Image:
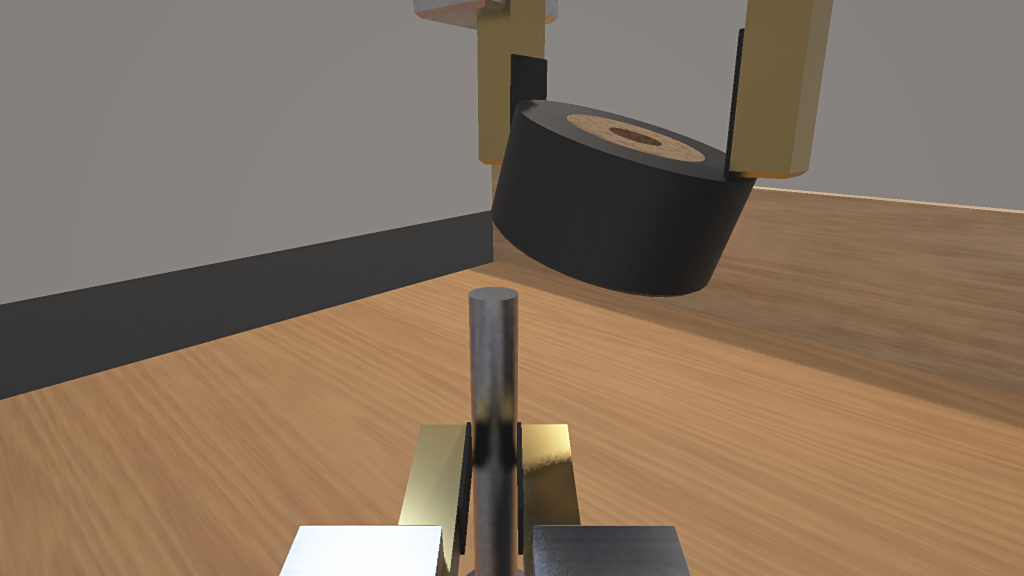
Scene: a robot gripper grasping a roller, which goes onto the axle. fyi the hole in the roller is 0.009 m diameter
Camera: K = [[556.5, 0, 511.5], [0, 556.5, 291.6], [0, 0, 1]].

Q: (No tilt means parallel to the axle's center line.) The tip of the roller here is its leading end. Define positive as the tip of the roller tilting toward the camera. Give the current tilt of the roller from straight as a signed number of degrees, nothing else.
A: -11

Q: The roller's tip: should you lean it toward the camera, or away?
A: toward

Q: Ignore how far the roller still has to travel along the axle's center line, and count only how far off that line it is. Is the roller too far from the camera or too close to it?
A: Too far from the camera, by 9 mm.

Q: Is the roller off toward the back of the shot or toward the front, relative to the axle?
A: Toward the back

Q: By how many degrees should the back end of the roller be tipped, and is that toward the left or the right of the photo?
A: 15°, toward the left.

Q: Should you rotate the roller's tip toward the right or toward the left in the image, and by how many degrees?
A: Toward the right, 15°

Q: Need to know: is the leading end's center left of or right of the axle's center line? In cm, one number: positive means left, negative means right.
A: -1.8

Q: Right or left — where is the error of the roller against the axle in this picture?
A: Right
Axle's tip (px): (493, 293)
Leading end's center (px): (598, 241)
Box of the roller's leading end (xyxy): [490, 197, 707, 299]
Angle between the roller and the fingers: 18°
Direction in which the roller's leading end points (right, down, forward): [-0.24, 0.86, 0.45]
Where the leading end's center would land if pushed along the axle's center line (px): (597, 281)
